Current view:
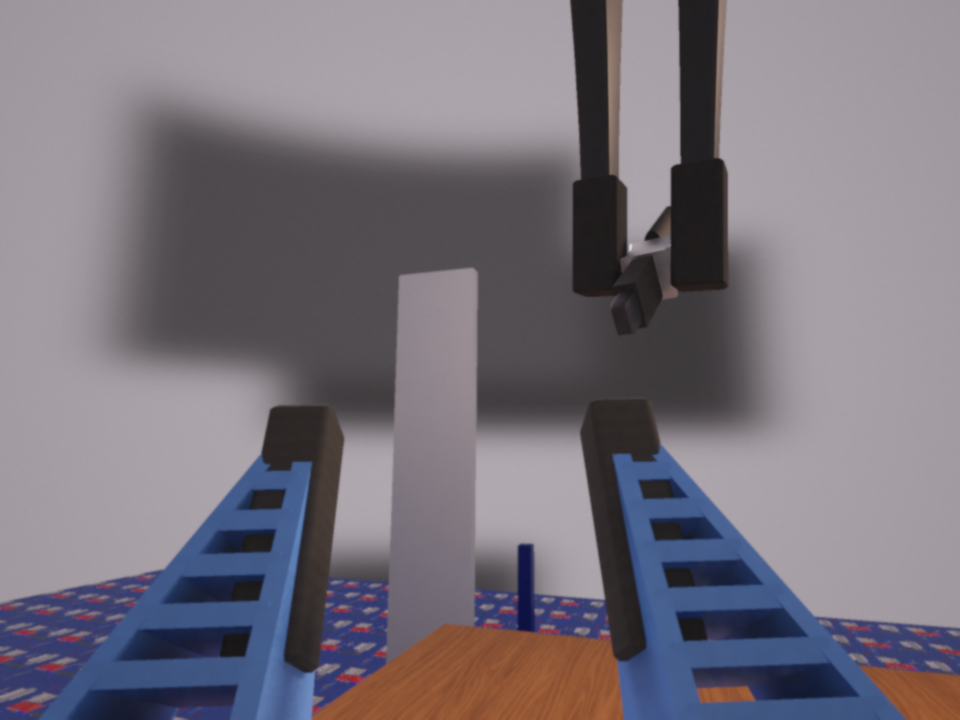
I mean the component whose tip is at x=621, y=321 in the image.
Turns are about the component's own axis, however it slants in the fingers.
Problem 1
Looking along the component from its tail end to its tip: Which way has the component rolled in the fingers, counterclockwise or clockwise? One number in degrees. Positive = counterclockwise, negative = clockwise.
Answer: -8
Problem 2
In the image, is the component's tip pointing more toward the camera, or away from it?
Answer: Toward
